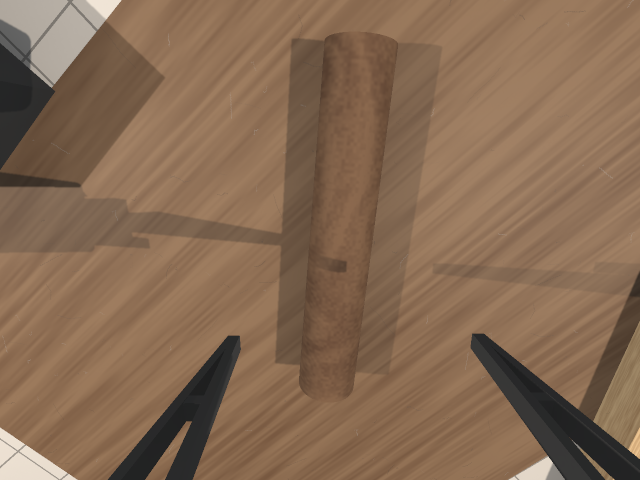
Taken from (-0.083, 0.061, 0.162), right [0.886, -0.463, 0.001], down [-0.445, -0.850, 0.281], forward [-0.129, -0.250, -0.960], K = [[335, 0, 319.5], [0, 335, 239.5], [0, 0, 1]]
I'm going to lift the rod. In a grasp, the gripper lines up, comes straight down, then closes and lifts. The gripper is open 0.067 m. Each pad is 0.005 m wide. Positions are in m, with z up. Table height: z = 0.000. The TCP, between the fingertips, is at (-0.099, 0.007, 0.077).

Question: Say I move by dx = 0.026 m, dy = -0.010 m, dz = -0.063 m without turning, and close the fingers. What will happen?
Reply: A finger hits the rod on the way in.

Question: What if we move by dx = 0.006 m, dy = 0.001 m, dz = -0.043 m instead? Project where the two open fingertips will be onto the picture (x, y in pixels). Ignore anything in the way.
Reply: (275, 274) and (439, 272)

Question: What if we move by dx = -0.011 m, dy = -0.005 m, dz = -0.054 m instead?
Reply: (252, 293) and (400, 292)
